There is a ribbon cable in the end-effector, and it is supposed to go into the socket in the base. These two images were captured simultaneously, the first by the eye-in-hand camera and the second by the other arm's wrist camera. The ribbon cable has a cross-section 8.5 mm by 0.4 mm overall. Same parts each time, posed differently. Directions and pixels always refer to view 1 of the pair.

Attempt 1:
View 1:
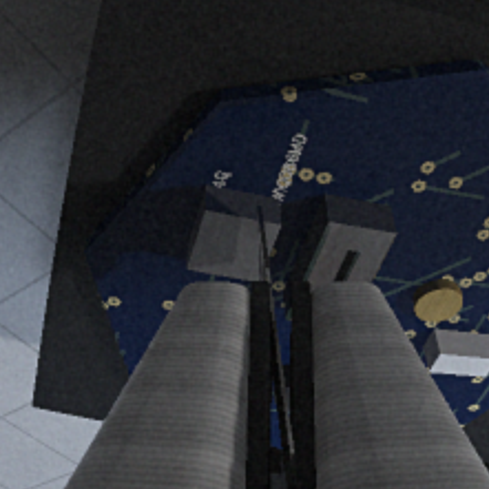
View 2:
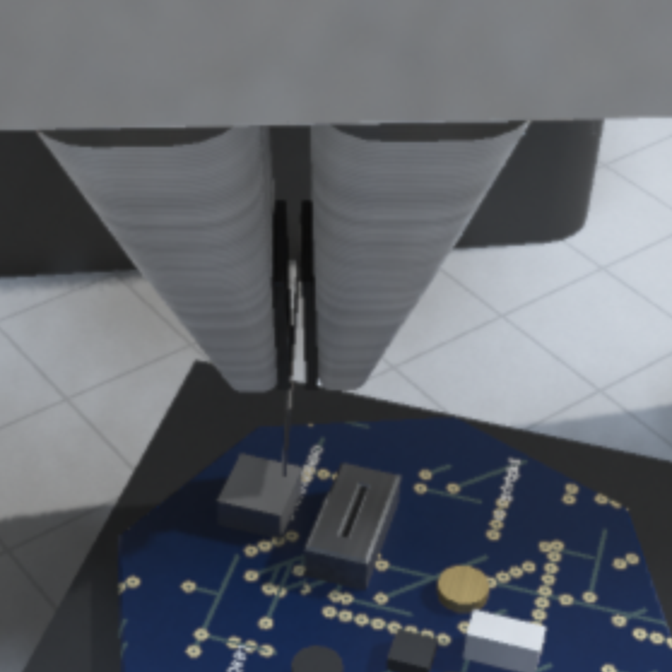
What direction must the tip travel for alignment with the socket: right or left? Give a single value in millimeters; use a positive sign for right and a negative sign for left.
7.9
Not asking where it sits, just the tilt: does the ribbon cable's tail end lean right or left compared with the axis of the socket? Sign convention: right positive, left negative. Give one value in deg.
3
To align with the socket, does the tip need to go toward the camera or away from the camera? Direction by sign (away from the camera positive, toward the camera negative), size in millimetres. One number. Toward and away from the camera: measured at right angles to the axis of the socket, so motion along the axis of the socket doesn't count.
8.5
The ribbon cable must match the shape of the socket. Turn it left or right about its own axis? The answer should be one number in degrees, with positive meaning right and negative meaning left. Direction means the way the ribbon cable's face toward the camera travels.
17
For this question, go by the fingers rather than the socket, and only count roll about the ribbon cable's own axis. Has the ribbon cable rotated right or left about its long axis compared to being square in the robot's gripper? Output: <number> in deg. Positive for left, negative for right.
1

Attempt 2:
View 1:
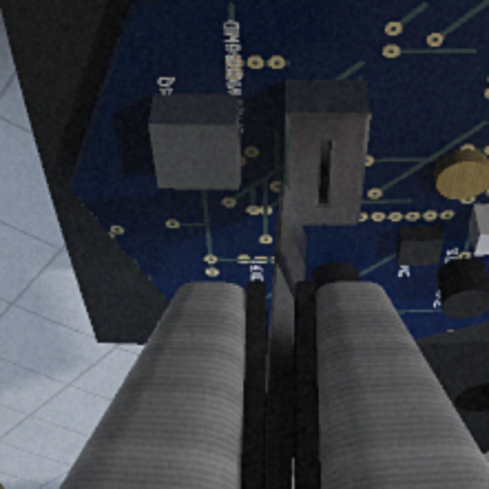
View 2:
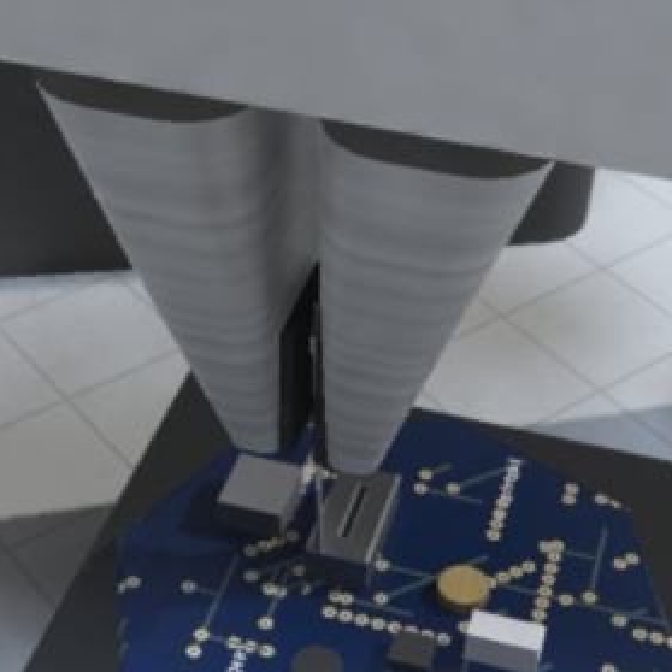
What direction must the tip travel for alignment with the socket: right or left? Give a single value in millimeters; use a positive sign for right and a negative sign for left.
3.2
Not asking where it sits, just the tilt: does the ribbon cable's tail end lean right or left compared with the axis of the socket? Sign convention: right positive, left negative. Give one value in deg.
-3
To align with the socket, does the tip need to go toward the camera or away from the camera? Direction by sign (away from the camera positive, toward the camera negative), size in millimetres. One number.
-4.7
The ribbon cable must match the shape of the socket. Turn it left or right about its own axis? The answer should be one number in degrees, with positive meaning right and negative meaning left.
15
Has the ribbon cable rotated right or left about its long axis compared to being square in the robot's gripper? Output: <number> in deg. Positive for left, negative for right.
15

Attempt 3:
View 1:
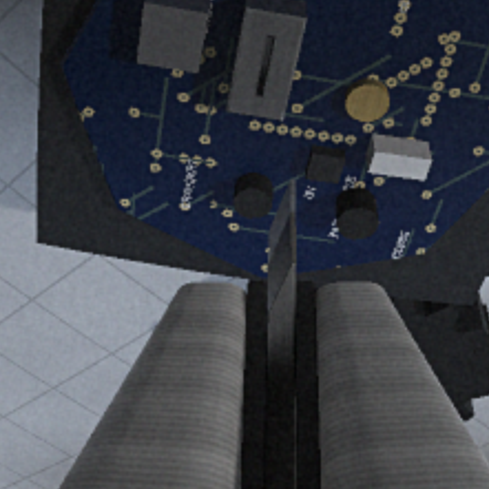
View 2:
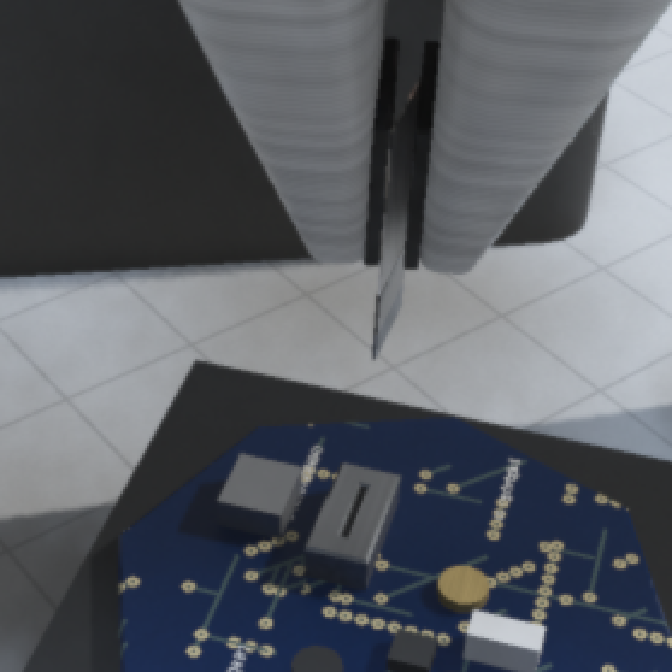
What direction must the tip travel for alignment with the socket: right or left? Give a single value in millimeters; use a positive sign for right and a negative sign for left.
-2.3
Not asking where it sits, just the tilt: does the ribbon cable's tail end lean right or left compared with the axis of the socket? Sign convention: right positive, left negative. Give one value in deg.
1
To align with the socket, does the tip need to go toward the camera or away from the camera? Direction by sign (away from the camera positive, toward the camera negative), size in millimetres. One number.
0.3
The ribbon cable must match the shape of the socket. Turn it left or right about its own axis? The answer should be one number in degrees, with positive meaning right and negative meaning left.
-4
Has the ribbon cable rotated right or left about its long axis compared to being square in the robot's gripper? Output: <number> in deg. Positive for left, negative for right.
-15

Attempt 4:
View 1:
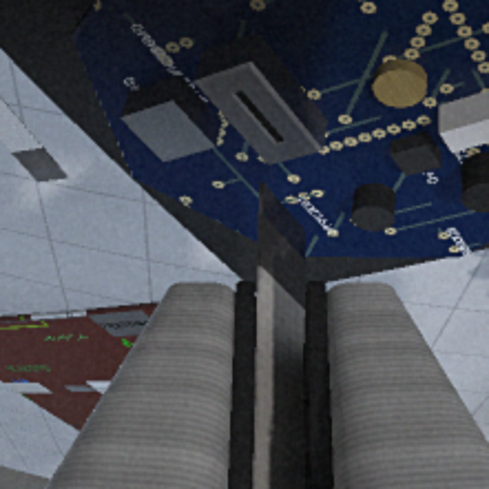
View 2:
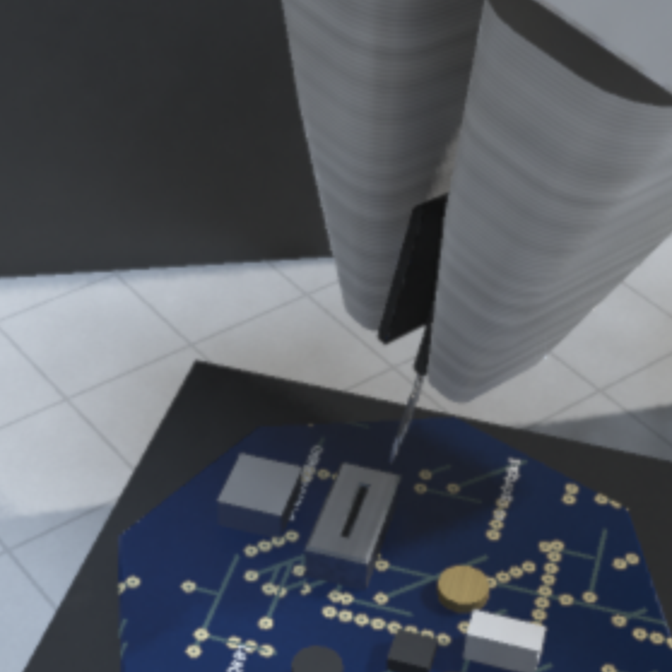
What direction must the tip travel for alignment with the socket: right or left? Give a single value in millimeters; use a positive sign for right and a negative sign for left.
-4.0
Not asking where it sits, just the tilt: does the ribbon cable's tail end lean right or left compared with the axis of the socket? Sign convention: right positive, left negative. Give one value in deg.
7
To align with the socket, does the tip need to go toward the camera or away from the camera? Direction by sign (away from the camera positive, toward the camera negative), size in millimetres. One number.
2.9
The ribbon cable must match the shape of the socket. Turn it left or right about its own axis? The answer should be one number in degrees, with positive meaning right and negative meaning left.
-2
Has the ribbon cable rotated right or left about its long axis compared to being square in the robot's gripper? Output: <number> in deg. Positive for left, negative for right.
29
